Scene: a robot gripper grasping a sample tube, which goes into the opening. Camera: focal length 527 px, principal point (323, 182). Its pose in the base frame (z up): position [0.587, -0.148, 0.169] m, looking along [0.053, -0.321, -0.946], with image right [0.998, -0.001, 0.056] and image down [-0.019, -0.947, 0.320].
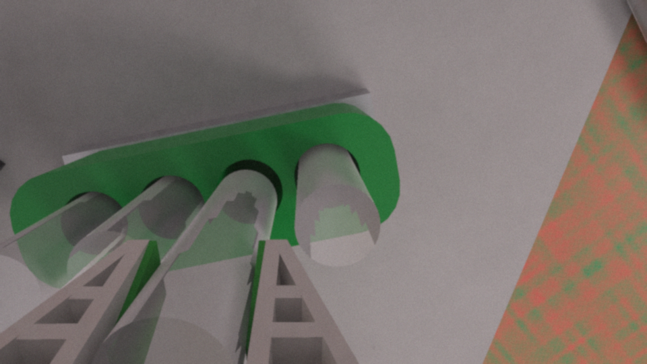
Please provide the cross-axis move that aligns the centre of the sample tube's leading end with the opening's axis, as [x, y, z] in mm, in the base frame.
[0.2, 0.7, -0.1]
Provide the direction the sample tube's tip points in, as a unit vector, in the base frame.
[0.02, -0.11, -0.99]
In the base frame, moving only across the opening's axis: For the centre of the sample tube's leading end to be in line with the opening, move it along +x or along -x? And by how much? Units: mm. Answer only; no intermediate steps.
0.2 mm +x
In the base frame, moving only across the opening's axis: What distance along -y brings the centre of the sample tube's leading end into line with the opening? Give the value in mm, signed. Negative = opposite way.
-0.7
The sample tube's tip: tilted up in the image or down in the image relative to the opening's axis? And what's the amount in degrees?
0 degrees
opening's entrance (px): (249, 192)
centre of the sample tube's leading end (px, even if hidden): (246, 198)
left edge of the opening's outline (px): (216, 192)
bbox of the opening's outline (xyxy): [216, 159, 282, 223]
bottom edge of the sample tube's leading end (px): (247, 224)
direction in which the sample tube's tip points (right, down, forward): [-0.03, -0.21, 0.98]
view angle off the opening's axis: 15 degrees
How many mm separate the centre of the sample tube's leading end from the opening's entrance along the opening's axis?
Can't tell exactly when looking along the axis: probably 1 to 15 mm. A look from the side would help.
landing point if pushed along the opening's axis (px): (248, 194)
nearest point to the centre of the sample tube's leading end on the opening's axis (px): (247, 195)
